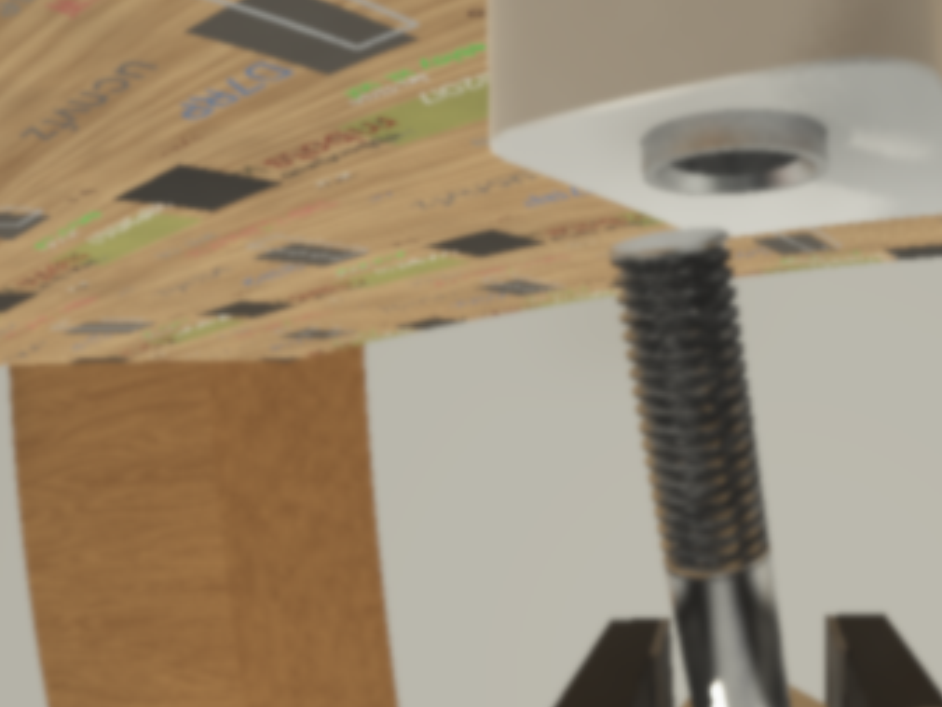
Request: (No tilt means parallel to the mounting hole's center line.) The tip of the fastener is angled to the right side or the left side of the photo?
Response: It is angled to the left side.
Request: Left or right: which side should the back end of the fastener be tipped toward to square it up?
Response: Left
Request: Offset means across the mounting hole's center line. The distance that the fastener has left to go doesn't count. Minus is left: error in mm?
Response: -9.0 mm
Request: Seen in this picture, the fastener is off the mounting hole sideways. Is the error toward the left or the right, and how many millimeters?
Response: Toward the left, 9.0 mm
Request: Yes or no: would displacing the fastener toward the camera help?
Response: No
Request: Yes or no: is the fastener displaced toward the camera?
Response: Yes
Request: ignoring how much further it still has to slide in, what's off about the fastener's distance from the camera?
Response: it's too close
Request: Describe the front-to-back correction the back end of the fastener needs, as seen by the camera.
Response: Leaning toward the camera
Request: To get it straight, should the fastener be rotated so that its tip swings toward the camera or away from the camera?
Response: Away from the camera
